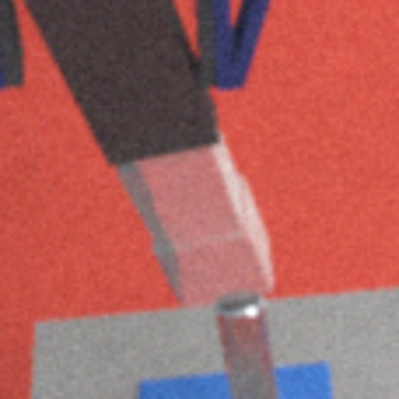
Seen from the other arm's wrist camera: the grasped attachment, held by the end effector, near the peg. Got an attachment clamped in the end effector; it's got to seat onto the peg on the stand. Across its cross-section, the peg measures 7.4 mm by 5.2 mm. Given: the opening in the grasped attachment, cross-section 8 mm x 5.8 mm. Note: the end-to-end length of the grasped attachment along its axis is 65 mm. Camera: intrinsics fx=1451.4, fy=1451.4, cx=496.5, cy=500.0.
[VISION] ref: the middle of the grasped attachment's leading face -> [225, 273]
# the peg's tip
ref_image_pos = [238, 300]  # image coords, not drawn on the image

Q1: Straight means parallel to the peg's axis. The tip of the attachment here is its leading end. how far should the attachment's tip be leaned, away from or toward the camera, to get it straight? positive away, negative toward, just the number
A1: -7°

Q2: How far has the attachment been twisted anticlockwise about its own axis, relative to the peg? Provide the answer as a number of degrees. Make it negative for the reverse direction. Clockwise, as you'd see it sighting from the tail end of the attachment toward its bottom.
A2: 0

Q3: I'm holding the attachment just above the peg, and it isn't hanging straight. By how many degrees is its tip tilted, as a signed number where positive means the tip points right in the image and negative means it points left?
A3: 10°

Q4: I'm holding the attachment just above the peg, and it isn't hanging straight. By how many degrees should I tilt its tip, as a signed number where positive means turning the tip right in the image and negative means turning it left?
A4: -10°

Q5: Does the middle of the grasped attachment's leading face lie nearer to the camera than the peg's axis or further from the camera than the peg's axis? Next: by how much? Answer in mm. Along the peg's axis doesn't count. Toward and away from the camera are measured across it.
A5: nearer, 1.0 mm
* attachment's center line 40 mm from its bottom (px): [131, 68]
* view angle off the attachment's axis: 41°
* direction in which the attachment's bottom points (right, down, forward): [0.11, 0.47, 0.88]
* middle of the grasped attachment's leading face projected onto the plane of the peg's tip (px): [231, 306]
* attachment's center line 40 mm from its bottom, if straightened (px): [183, 32]
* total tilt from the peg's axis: 12°
